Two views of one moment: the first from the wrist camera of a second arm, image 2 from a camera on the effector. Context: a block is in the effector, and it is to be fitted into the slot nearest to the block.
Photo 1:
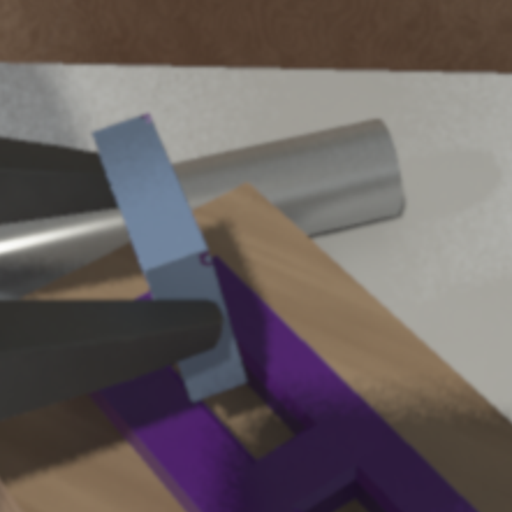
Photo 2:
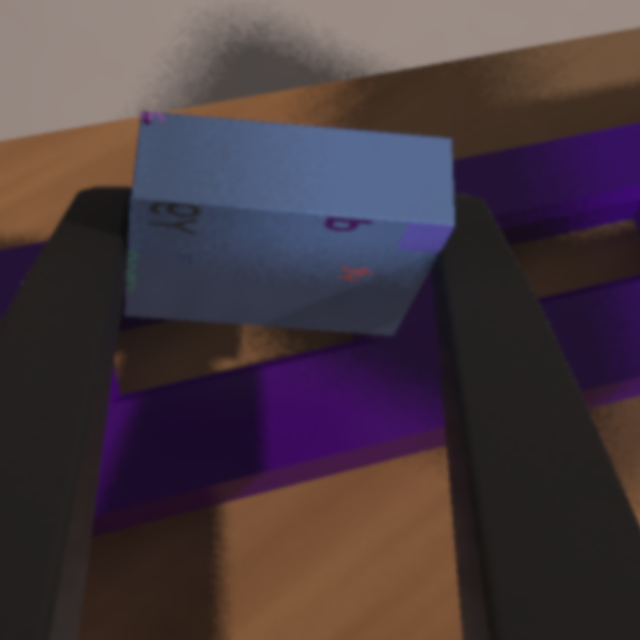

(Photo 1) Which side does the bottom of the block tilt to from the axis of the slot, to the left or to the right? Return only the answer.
right
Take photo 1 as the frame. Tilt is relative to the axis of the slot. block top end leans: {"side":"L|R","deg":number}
{"side":"L","deg":6}
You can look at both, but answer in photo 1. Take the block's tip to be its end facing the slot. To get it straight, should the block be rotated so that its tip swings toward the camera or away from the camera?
Toward the camera
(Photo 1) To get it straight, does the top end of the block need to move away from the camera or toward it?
Away
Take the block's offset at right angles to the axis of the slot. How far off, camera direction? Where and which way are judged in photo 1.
2.7 mm too close to the camera.
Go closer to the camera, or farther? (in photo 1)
Farther.
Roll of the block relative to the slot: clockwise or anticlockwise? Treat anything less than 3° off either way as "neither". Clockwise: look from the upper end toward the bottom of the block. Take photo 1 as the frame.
clockwise
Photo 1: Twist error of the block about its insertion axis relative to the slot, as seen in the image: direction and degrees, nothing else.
clockwise 17°
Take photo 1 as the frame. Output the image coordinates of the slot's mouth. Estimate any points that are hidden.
(229, 383)
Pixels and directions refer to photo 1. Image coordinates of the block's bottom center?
(192, 324)
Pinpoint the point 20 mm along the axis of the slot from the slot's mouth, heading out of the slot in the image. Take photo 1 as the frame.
(216, 298)
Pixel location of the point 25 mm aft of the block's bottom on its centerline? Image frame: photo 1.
(152, 205)
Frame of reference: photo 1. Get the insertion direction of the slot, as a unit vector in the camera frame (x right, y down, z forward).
[0.02, 0.59, 0.81]
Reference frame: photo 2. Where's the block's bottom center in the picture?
(262, 287)
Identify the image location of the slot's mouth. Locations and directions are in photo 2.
(236, 321)
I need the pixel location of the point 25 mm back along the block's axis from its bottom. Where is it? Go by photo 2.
(291, 183)
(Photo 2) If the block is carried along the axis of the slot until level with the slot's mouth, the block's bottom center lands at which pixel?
(250, 359)
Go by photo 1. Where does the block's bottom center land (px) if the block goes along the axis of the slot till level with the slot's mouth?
(205, 399)
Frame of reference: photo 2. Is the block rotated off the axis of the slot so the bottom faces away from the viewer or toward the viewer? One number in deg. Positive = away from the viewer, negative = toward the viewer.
6
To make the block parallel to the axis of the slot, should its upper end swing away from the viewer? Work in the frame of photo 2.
yes
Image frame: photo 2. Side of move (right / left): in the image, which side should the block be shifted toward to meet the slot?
Left
